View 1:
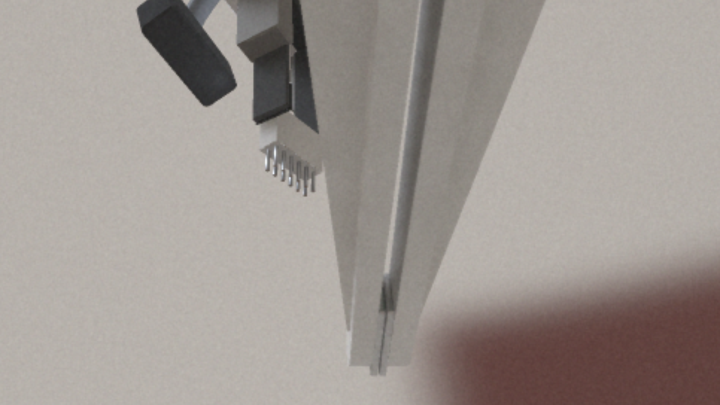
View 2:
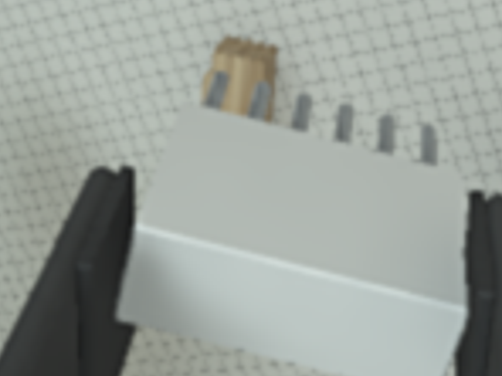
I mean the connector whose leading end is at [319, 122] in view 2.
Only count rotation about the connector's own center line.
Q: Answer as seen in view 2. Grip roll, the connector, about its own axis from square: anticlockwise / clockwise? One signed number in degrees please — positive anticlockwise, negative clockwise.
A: -12
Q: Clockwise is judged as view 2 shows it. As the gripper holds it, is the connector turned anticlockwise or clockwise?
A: clockwise
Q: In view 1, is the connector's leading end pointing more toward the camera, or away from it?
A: toward
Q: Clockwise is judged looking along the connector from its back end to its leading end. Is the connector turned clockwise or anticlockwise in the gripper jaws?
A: clockwise
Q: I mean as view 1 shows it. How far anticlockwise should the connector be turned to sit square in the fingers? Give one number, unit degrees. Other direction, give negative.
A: -12
